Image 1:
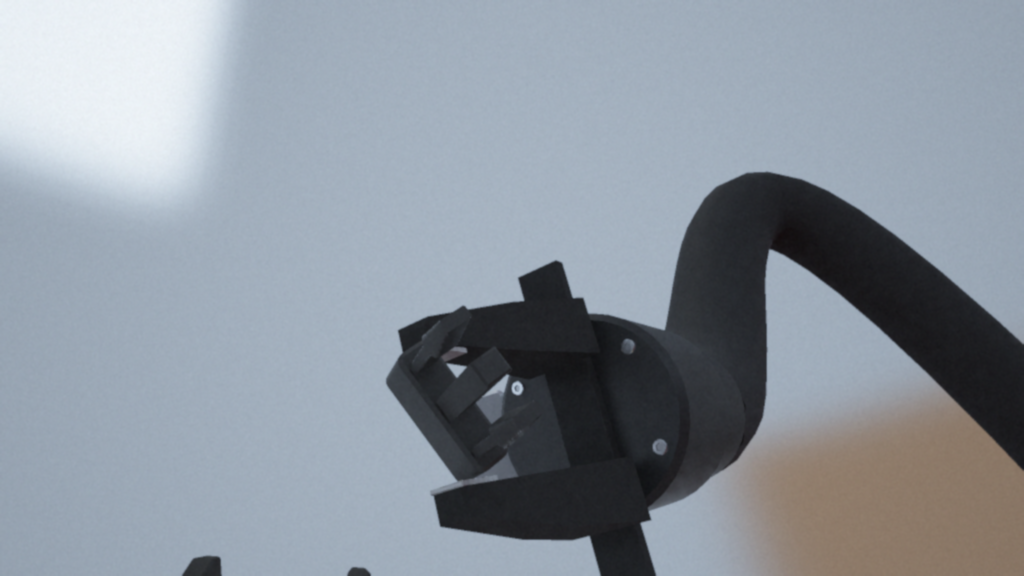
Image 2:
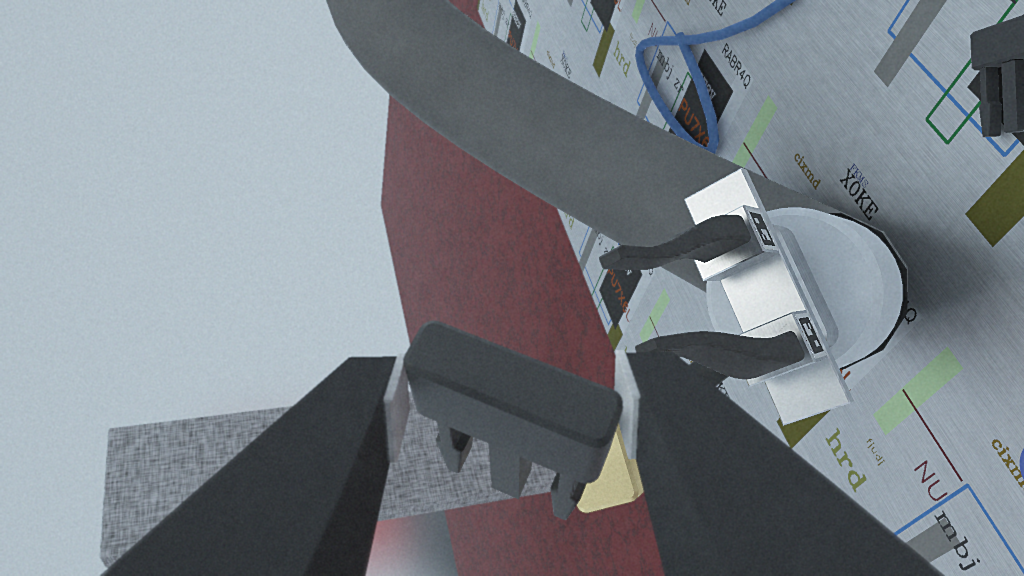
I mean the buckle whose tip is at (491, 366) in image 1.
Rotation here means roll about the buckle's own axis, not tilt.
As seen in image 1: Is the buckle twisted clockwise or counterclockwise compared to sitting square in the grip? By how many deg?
Counterclockwise, 25°

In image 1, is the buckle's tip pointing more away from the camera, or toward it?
Toward
